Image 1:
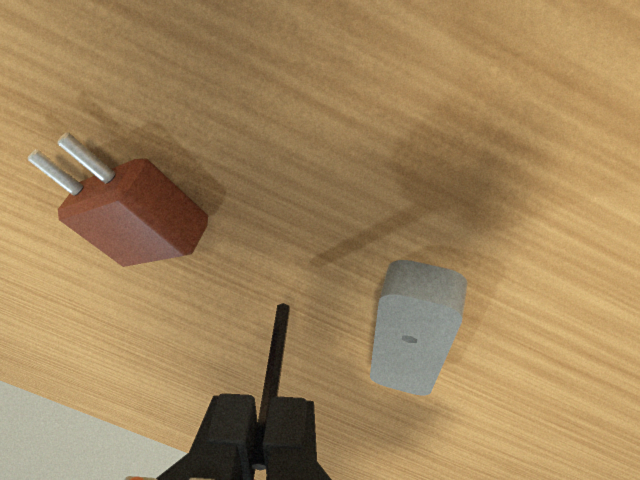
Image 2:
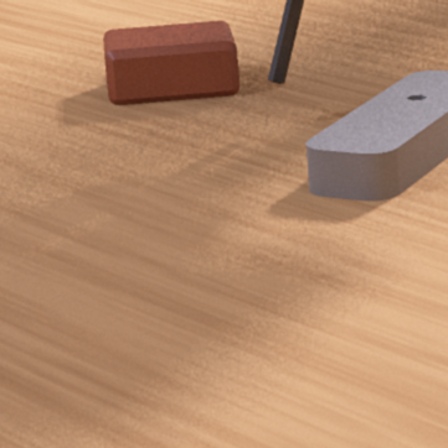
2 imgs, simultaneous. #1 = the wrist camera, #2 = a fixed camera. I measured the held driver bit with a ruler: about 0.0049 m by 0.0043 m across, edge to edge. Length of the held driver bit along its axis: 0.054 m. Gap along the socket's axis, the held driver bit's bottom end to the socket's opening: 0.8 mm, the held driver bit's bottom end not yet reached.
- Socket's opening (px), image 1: (409, 339)
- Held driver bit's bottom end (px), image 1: (283, 307)
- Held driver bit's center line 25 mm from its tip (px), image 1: (273, 370)
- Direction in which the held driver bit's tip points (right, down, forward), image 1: [0.07, -0.68, 0.73]
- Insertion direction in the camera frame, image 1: [0.29, -0.79, 0.55]
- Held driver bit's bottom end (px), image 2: (276, 82)
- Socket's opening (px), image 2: (416, 97)
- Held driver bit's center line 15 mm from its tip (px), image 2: (288, 30)
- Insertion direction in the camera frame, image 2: [0.05, 0.92, 0.38]
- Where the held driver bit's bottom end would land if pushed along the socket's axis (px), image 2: (276, 84)
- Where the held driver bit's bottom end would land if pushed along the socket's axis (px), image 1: (284, 305)
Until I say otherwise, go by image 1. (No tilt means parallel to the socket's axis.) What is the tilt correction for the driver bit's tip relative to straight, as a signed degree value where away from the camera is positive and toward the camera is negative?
-13°
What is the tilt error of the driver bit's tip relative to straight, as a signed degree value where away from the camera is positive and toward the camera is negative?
+13°
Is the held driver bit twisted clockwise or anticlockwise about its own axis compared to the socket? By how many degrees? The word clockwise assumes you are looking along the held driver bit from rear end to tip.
Can't tell exactly from this view: probably between 8 degrees clockwise and 21 degrees anticlockwise. I'd look again from closer, or from another side.
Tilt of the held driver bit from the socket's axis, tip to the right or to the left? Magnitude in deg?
11 degrees left
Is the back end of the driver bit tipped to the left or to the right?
right
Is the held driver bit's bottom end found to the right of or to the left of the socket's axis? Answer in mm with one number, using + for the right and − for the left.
-44
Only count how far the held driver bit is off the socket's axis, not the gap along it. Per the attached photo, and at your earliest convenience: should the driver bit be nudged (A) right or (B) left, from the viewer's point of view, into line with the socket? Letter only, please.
A
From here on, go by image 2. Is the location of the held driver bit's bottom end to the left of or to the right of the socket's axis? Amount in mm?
38 mm left
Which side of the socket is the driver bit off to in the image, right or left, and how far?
Left, 38 mm
